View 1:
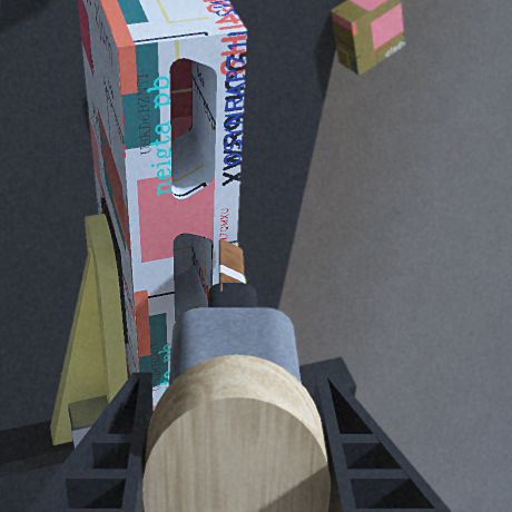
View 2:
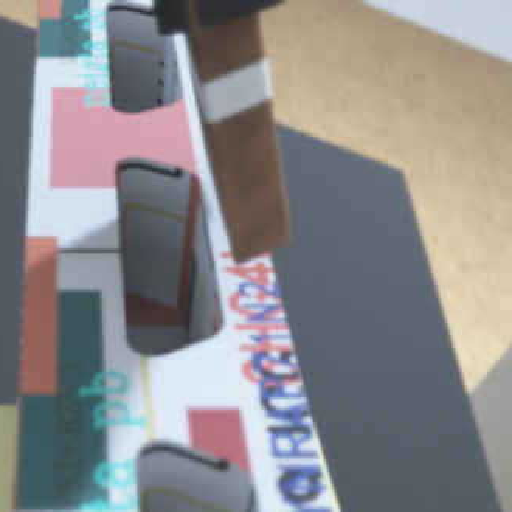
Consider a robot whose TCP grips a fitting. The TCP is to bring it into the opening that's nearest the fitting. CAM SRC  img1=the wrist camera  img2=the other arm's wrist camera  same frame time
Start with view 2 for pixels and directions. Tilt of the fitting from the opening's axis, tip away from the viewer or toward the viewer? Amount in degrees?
11 deg toward
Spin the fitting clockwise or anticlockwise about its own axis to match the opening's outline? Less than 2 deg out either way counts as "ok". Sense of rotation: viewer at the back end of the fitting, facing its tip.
ok
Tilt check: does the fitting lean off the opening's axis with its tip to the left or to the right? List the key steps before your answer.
Tip at (246,203)
10 mm back along its center line: (227,96)
If it were straight, that would be at (262,102)
The difference has a component of 34.5 px to the left
At about 11.44 px/mm, that's 34.5 / 11.44 = 3.0 mm
Its back end leans asin(3.0 / 10) = 17° that way, so its tip points to the right
So: right
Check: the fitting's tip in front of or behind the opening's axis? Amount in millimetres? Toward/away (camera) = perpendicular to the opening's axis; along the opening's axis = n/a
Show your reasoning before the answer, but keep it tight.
View 2: tip at (246,203), opening at (165,244)
View 1: tip at (230,293), opening at (193,285)
Let g be the gap along the axis, d the offset away from view 2's camera, and s the offset to the right in view 2
s ≈ 7.2 mm
In view 2 it looks 4.4 mm out along the axis: 0.83 g + 0.56 d - 0.03 s = 4.4
In view 1 it looks 4.5 mm out along the axis: 0.74 g - 0.61 d + 0.26 s = 4.5
Solving: g = 4.7 mm, d = 1.3 mm
So: 1.3 mm behind
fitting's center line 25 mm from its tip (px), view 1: (232,362)
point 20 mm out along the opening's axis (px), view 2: (184,40)
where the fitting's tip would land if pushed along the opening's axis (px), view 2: (239,243)
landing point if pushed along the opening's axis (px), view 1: (224,279)
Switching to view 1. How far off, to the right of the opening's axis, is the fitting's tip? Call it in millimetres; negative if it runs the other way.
7.1
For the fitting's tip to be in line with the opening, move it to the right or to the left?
left
